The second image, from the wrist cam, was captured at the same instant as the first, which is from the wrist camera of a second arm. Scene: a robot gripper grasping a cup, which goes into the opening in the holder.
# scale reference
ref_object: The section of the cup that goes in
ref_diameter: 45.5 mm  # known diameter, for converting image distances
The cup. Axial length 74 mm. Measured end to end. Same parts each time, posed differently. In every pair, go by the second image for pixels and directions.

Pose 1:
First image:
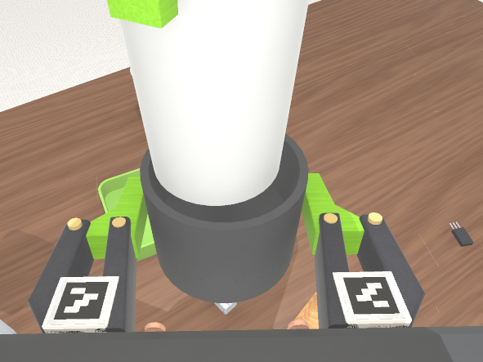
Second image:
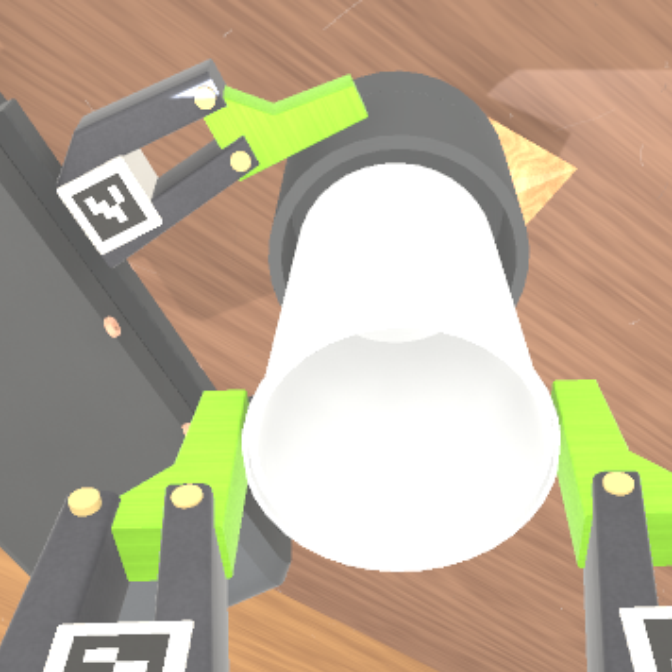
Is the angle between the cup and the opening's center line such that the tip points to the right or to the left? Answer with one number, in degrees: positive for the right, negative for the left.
0
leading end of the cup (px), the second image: (395, 259)
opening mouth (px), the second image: (399, 265)
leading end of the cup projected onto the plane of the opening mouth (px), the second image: (395, 255)
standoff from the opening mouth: 2 mm

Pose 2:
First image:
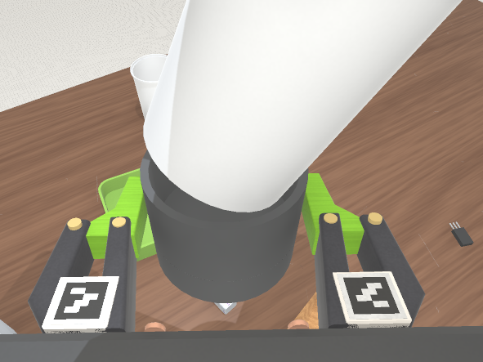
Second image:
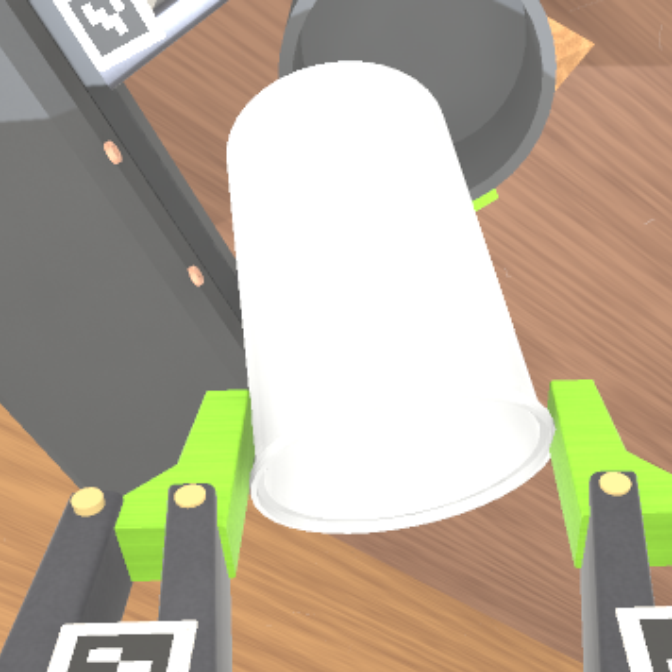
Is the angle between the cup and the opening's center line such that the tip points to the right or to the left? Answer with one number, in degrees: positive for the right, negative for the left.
-10
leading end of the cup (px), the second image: (337, 151)
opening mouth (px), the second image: (417, 85)
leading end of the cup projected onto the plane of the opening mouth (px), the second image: (341, 112)
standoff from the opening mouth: 22 mm

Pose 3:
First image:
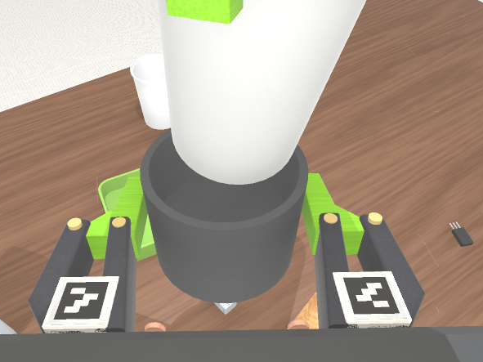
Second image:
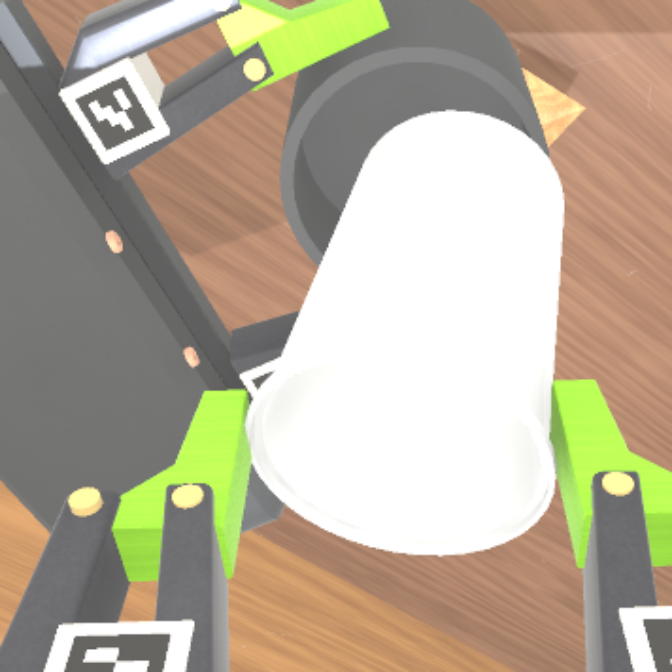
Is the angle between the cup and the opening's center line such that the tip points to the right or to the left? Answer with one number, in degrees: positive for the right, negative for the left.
13
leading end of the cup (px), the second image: (459, 206)
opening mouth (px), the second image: (415, 187)
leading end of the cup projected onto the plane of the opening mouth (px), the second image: (457, 188)
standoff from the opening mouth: 9 mm

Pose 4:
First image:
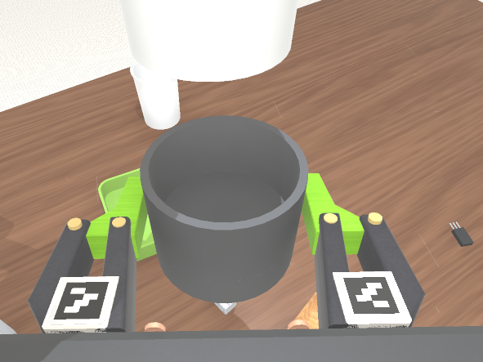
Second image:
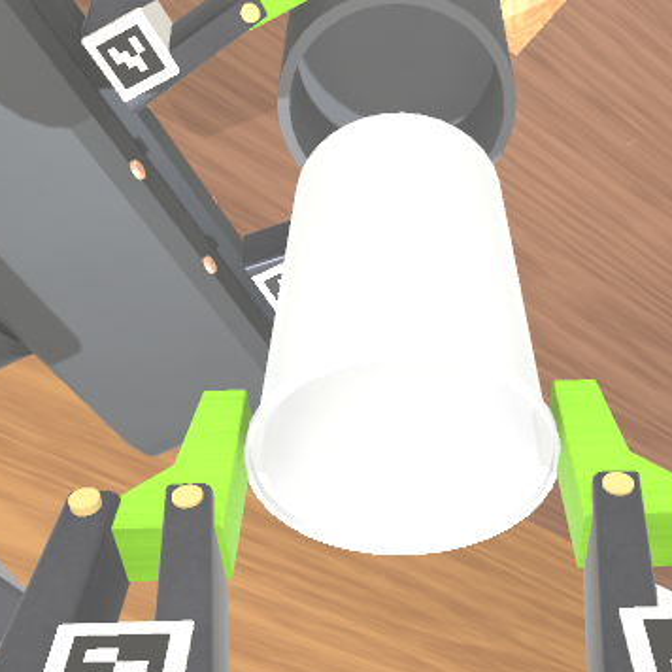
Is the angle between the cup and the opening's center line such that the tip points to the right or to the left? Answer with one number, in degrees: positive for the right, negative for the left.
0
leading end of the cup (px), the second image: (398, 207)
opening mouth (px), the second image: (396, 112)
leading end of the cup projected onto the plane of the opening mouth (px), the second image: (396, 98)
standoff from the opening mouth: 46 mm
